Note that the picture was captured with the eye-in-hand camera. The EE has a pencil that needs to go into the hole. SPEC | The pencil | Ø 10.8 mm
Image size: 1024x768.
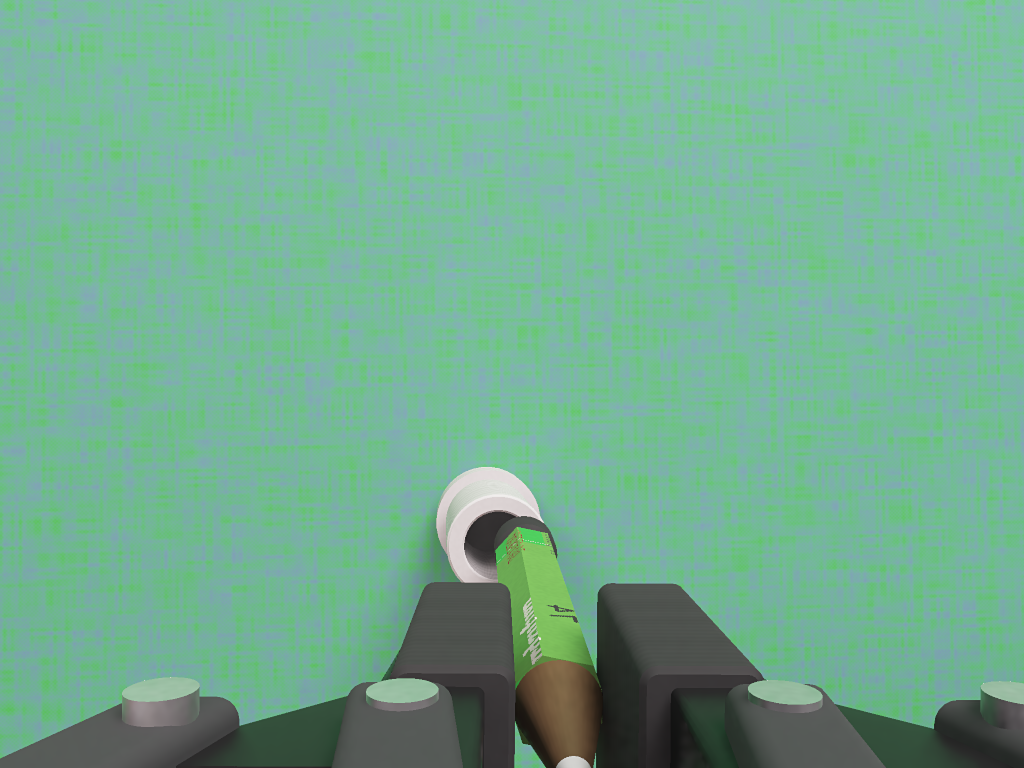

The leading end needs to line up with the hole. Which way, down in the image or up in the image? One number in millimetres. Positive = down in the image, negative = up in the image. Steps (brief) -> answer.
Leading end at (523, 544), hole at (498, 545)
Gap along the axis ≈ 1.6 mm
Pushed straight in, it lands at (522, 543)
Its miss has a component of 2.6 px up in the image
Scale that way ≈ 5.5 px/mm
Offset = 2.6 / 5.5 = 0.5 mm
So: 0.5
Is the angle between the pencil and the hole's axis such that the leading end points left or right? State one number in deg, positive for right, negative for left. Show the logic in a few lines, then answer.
Leading end at (523, 544)
50 mm back along its center line: (544, 639)
If it were straight, that would be at (561, 609)
The difference has a component of 17.6 px left
At about 8.01 px/mm, that's 17.6 / 8.01 = 2.2 mm
Its tail end leans asin(2.2 / 50) = 3° that way, so its leading end points right
So: 3
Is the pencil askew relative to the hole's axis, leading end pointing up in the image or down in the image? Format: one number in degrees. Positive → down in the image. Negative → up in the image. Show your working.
Leading end at (523, 544)
50 mm back along its center line: (544, 639)
If it were straight, that would be at (561, 609)
The difference has a component of 29.7 px down in the image
At about 8.11 px/mm, that's 29.7 / 8.11 = 3.7 mm
Its tail end leans asin(3.7 / 50) = 4° that way, so its leading end points up in the image
So: -4
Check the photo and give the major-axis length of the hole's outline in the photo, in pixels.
68 px
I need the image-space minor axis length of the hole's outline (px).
67 px
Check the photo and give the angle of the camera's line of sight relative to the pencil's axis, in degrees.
14°
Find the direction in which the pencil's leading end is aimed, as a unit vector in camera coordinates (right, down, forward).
[-0.04, -0.05, 1.00]
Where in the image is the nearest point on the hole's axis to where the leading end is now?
(498, 547)
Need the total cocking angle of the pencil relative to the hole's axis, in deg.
5°
